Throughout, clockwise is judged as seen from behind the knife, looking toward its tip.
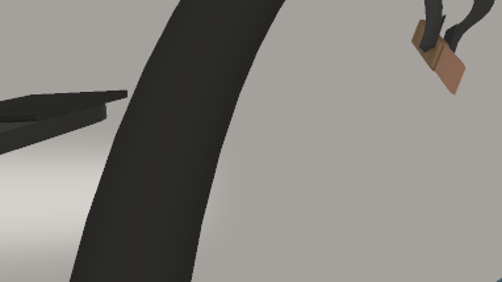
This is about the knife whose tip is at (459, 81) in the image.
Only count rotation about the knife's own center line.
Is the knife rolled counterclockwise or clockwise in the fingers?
Clockwise
